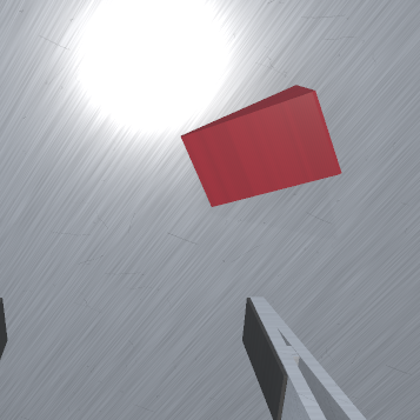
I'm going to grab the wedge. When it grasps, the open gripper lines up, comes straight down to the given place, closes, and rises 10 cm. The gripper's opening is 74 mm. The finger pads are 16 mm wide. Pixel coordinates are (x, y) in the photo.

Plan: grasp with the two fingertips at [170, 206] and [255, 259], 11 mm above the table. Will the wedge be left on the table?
Yes.
